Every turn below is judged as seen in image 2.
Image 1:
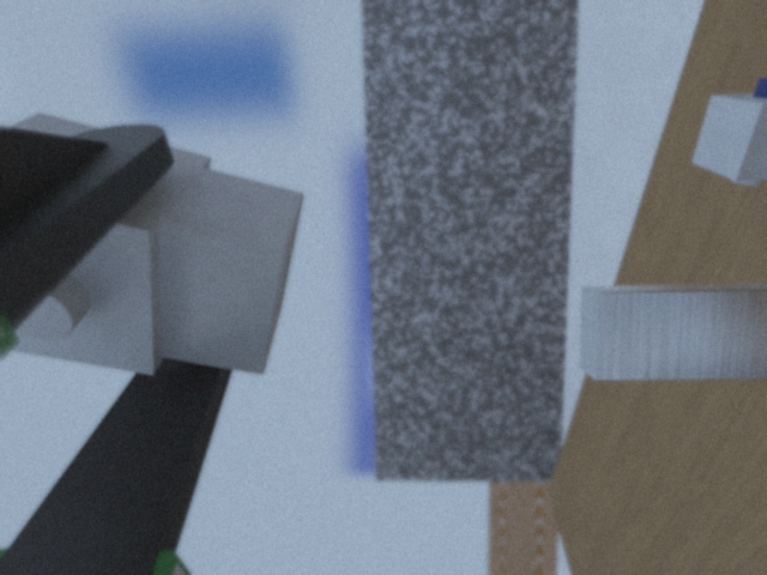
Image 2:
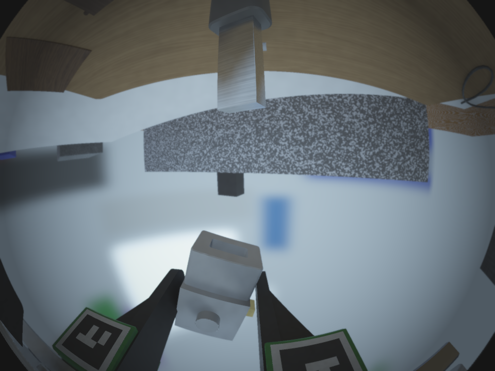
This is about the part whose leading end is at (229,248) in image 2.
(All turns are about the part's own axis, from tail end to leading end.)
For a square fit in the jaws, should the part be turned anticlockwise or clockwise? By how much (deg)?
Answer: 0 degrees
